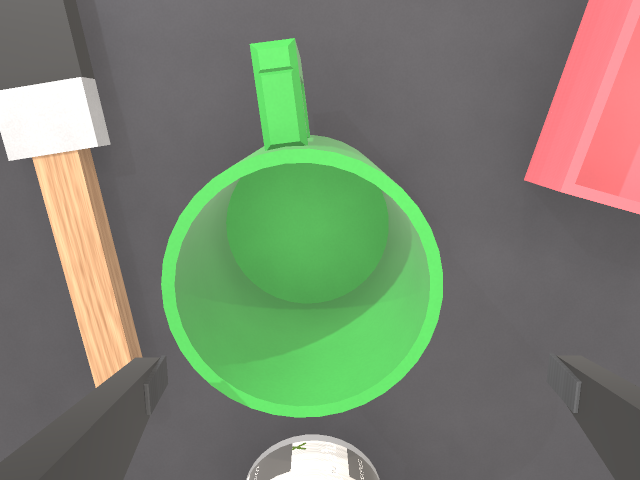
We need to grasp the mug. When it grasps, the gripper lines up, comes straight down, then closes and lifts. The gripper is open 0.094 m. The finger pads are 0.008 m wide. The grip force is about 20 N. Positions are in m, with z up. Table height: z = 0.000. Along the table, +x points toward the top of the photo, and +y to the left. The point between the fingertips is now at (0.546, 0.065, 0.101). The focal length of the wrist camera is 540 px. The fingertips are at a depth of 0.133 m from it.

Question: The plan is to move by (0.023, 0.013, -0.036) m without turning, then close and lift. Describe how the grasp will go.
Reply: It's held firmly, and lifts cleanly.
